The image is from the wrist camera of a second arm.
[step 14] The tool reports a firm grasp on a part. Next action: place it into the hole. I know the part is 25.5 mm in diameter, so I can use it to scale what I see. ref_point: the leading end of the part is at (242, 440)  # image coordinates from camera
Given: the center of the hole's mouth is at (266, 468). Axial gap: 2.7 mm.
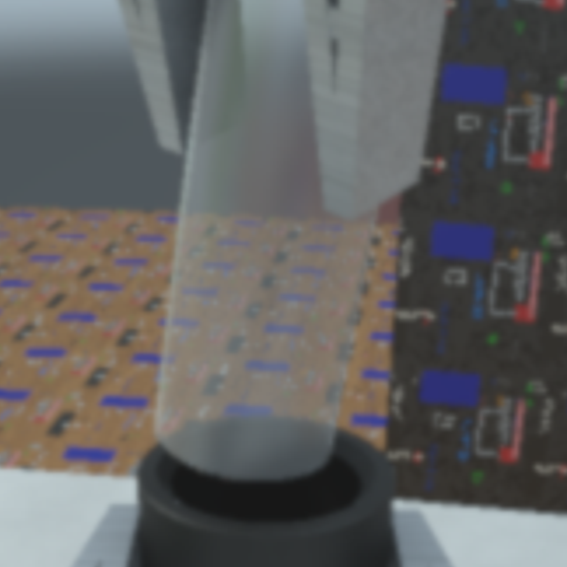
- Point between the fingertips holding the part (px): (283, 161)
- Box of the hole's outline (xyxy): [170, 427, 362, 515]
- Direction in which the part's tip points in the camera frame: [-0.15, 0.82, 0.55]
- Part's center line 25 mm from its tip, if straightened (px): (243, 275)
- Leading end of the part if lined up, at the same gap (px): (266, 451)
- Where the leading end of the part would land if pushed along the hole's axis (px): (241, 457)
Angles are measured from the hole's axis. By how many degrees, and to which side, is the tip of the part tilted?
7° to the left
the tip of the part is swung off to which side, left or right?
left
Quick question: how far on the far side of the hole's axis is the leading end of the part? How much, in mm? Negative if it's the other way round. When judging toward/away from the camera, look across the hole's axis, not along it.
3.5
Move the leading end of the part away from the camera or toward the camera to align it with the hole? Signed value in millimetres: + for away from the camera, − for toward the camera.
-3.5
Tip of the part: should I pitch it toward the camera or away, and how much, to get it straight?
Toward, 2°
